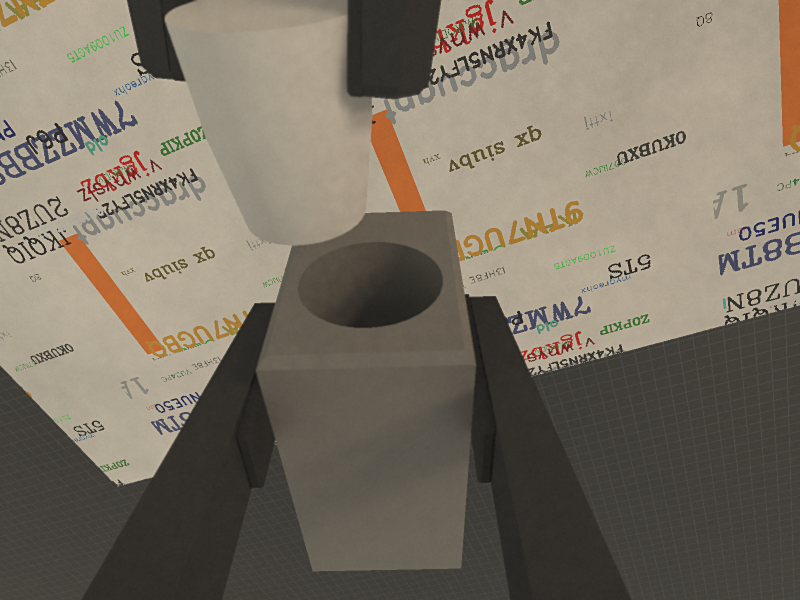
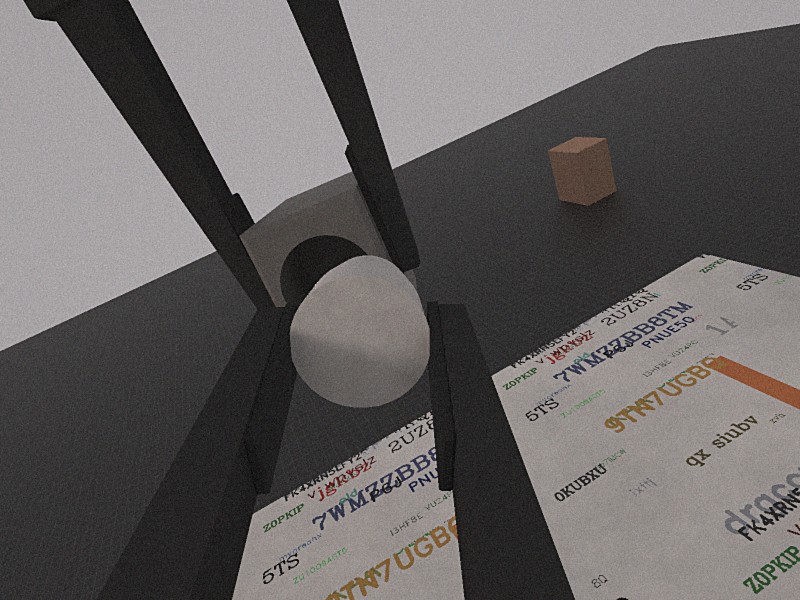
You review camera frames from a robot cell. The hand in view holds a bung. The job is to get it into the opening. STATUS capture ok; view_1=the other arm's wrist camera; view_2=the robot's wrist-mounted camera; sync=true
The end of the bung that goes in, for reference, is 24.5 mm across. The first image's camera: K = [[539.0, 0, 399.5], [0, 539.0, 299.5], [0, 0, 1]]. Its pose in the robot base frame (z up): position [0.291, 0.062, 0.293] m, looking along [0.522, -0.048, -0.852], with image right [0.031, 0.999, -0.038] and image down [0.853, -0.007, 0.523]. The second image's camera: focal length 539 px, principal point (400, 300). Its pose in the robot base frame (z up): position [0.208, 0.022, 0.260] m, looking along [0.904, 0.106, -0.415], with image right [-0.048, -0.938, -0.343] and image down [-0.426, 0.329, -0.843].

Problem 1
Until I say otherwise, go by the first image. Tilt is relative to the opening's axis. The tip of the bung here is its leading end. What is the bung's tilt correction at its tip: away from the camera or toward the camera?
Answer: The tip needs 2° toward the camera.

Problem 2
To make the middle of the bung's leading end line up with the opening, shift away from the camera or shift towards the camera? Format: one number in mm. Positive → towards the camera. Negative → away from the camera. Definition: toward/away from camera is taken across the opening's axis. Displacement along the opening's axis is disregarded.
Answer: 5.2

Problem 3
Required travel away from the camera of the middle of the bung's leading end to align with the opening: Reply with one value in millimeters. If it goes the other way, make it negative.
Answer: -5.2

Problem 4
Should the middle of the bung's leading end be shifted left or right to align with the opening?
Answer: Right

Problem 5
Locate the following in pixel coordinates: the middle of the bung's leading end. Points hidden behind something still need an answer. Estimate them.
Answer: (306, 211)

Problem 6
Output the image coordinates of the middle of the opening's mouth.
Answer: (370, 280)

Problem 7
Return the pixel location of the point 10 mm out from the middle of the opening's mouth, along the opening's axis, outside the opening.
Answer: (366, 230)

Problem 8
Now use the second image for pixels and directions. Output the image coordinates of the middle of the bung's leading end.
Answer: (368, 296)

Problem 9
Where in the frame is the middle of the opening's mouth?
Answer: (329, 283)

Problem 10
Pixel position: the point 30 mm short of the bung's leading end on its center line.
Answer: (360, 342)

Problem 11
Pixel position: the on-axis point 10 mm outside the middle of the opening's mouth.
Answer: (324, 295)

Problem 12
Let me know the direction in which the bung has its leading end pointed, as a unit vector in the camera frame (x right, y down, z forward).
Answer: [-0.01, -0.29, 0.96]

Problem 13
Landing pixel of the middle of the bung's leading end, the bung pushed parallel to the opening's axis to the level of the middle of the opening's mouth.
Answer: (370, 281)

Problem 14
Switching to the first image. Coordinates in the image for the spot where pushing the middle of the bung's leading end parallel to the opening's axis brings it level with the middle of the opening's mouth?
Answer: (315, 270)
